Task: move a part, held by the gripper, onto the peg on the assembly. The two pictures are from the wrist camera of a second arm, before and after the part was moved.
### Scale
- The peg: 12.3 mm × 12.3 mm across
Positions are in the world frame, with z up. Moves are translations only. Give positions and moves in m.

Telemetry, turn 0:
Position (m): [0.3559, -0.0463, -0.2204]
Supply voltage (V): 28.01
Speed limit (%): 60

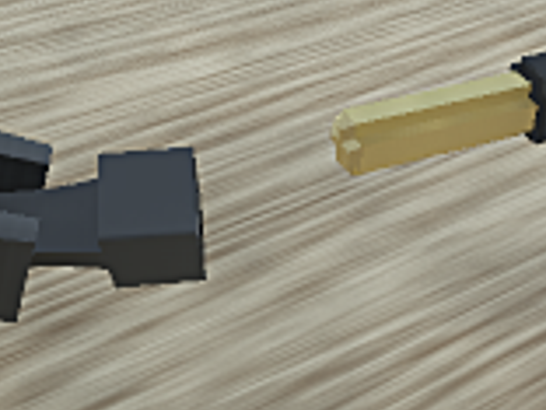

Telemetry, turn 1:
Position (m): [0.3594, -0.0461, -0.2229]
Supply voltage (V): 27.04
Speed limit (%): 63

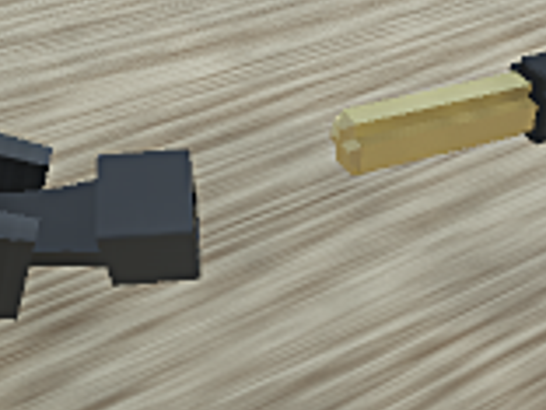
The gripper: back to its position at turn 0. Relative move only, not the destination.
[-0.0035, -0.0002, 0.0025]
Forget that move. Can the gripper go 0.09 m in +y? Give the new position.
[0.3594, 0.0439, -0.2229]
